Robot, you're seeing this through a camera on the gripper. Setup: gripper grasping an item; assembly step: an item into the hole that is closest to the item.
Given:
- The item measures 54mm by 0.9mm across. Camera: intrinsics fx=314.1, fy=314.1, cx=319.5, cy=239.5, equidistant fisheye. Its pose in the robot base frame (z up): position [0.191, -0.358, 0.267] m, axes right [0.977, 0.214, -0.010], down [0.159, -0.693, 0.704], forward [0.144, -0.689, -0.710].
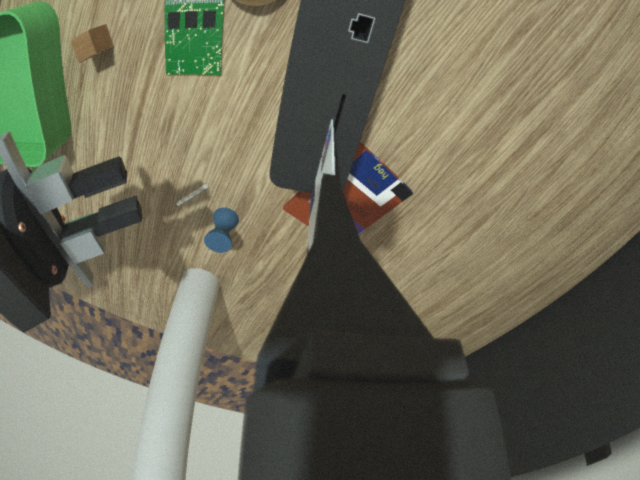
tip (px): (320, 162)
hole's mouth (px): (331, 141)
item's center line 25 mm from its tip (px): (319, 187)
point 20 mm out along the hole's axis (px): (332, 159)
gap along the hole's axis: 0.2 mm
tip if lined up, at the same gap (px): (331, 141)
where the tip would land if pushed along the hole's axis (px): (320, 162)
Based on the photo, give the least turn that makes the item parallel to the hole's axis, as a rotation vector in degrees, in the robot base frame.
[0, 1, 0]
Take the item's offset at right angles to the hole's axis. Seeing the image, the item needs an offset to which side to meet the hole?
The right
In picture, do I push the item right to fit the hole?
Yes
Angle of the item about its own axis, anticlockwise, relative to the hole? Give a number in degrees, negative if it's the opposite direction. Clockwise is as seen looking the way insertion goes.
0
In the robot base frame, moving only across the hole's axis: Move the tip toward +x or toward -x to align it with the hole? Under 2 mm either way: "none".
+x
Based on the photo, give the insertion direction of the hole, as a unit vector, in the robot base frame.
[0.00, 0.00, -1.00]
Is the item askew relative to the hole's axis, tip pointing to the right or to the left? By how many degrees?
right, 1°
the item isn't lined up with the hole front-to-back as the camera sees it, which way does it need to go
forward, toward the camera
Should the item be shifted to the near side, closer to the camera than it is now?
Yes
